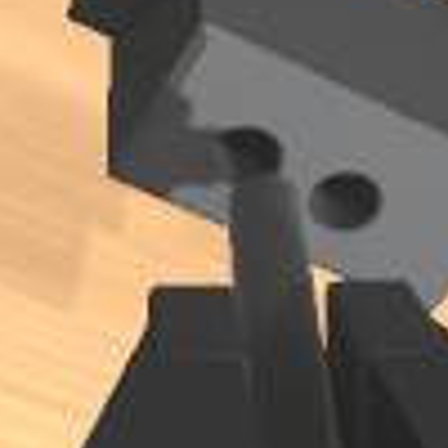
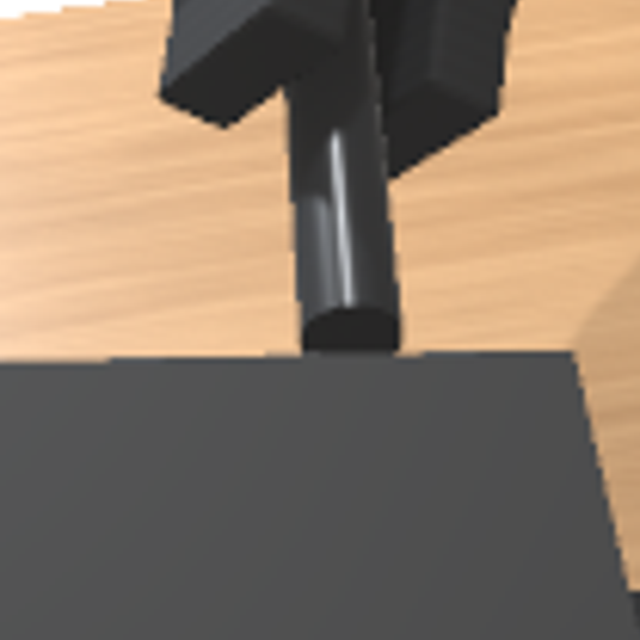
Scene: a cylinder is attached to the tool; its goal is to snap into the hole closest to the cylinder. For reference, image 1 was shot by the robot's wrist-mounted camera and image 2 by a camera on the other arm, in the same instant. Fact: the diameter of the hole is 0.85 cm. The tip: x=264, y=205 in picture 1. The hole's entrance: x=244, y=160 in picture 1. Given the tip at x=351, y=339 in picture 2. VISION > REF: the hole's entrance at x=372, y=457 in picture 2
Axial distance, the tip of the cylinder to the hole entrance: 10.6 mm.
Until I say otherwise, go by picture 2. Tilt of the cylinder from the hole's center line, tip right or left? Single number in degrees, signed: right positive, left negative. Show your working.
Tip at x=351, y=339
30 mm back along its center line: x=330, y=84
If it were straight, that would be at x=317, y=90
The difference has a component of 13.4 px right
At about 11.49 px/mm, that's 13.4 / 11.49 = 1.2 mm
Its tail end leans asin(1.2 / 30) = 2° that way, so its tip points left
Answer: -2

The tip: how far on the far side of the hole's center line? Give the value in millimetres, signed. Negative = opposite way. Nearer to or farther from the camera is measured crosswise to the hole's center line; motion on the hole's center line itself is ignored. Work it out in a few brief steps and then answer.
Picture 2: tip at x=351, y=339, hole at x=372, y=457
Picture 1: tip at x=264, y=205, hole at x=244, y=160
Let g be the gap along the axis, d the offset away from picture 2's camera, and s the offset to the right in picture 2
s ≈ -0.4 mm
In picture 2 it looks 9.4 mm out along the axis: 0.77 g - 0.63 d = 9.4
In picture 1 it looks 5.1 mm out along the axis: 0.56 g + 0.57 d - 0.6 s = 5.1
Solving: g = 10.6 mm, d = -1.9 mm
Answer: -1.9

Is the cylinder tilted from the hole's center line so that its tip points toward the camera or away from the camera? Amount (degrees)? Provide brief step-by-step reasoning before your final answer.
Tip at x=351, y=339
30 mm back along its center line: x=330, y=84
If it were straight, that would be at x=317, y=90
The difference has a component of 5.0 px toward the camera
At about 8.88 px/mm, that's 5.0 / 8.88 = 0.6 mm
Its tail end leans asin(0.6 / 30) = 1° that way, so its tip points away from the camera
Answer: 1° away

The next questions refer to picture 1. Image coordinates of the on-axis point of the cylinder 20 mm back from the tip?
x=276, y=316

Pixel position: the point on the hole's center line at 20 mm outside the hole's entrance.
x=257, y=266

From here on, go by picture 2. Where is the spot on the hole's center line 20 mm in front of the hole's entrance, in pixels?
x=346, y=270

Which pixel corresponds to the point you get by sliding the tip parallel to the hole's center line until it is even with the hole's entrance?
x=365, y=442

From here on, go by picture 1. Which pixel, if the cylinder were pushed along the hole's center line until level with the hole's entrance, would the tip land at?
x=257, y=151

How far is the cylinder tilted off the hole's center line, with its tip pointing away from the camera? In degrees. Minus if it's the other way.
2

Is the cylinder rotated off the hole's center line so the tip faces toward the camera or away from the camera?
Away
